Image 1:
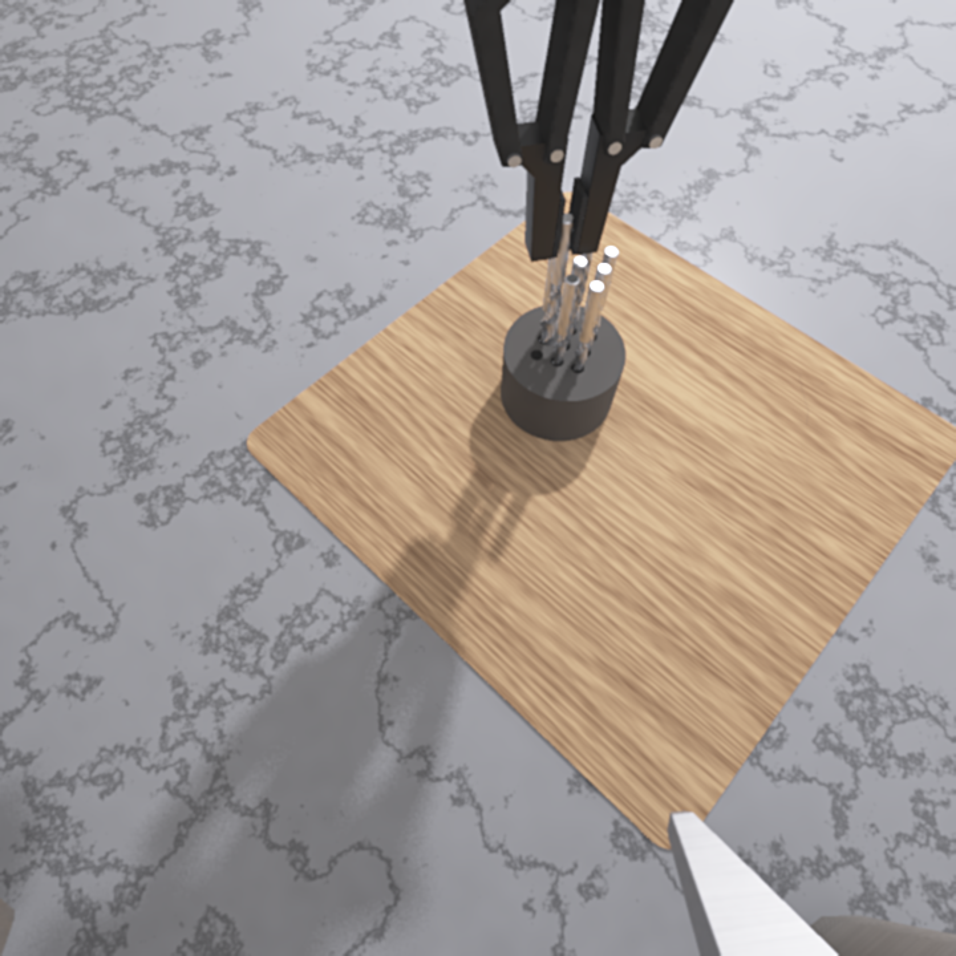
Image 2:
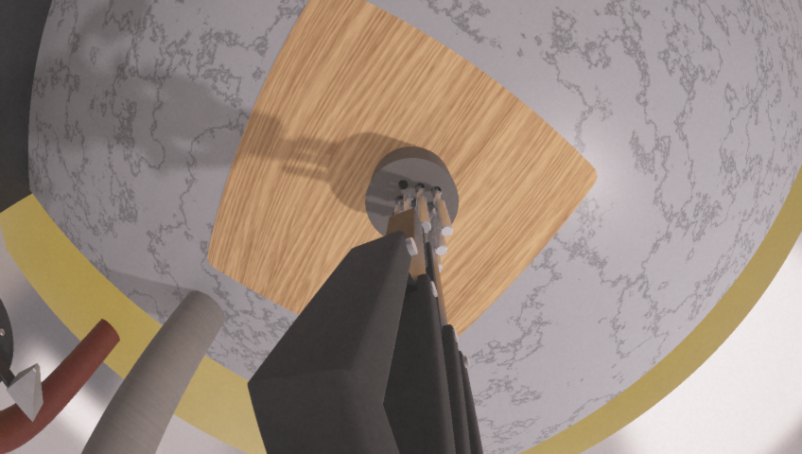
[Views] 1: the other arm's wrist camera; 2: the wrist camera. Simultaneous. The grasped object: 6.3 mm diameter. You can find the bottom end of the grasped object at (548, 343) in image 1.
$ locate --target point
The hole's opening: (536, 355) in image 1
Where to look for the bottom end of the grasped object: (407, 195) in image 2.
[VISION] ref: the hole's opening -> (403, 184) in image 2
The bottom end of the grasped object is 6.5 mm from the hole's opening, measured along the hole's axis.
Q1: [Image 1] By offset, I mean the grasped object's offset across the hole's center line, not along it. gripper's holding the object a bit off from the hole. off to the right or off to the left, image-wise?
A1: to the right
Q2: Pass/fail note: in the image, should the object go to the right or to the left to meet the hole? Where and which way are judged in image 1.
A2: To the left
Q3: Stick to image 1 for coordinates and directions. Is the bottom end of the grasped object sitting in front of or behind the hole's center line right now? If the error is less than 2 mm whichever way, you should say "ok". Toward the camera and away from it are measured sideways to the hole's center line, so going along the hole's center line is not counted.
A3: behind
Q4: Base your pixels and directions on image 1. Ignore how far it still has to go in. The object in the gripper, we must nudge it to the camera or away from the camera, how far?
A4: To the camera, 2.9 mm.
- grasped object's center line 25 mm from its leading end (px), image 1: (553, 308)
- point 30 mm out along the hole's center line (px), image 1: (542, 314)
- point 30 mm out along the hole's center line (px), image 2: (402, 202)
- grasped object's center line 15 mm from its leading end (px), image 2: (408, 203)
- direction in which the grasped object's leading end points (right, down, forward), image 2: [0.00, -0.44, 0.90]
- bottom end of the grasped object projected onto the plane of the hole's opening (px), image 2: (407, 191)
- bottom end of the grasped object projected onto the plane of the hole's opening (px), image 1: (546, 351)
